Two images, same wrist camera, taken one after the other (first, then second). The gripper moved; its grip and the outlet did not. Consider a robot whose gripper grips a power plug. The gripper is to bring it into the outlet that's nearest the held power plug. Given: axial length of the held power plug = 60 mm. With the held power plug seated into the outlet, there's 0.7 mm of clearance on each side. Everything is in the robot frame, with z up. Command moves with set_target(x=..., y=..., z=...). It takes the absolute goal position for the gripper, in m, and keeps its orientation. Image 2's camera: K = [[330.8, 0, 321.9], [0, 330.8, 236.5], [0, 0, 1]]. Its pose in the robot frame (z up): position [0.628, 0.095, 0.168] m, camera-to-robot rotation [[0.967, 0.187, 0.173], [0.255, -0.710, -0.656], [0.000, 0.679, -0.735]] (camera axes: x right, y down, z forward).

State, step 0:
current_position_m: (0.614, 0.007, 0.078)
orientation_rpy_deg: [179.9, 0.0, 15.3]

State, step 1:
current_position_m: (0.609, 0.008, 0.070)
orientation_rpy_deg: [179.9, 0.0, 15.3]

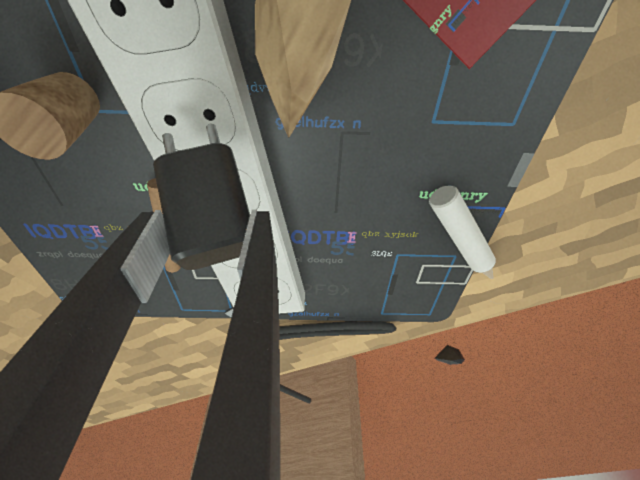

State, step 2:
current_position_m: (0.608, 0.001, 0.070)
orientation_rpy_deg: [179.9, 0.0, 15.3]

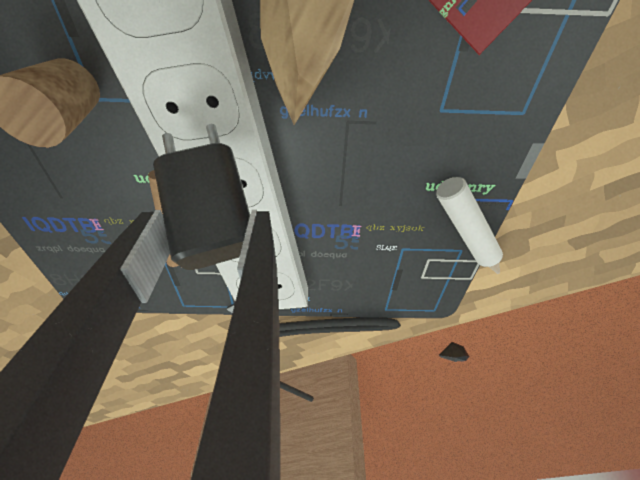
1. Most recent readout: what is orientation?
[179.9, 0.0, 15.3]
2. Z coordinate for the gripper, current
0.070 m
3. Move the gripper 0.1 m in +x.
set_target(x=0.708, y=0.001, z=0.070)
